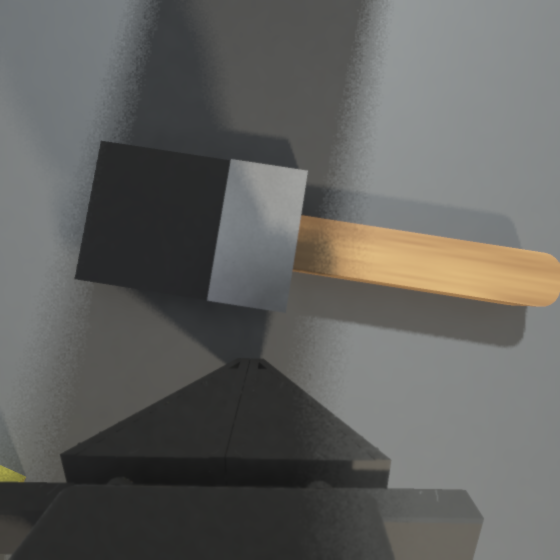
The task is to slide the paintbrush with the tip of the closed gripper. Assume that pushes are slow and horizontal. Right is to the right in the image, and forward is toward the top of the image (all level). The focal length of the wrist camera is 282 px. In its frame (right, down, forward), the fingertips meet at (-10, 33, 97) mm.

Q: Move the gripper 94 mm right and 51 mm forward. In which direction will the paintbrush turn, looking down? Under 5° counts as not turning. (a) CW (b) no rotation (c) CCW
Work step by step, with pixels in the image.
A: The push goes from (250, 375) to (519, 227).
In the image, it goes mostly right.
The center of mass is at (278, 241).
The push's line passes below the center of mass.
Pushing right, below the center of mass, turns it counterclockwise.
Answer: c

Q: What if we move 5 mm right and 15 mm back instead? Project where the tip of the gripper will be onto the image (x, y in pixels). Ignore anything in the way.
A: (264, 420)

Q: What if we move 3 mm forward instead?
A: (250, 366)

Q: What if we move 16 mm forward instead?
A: (250, 330)
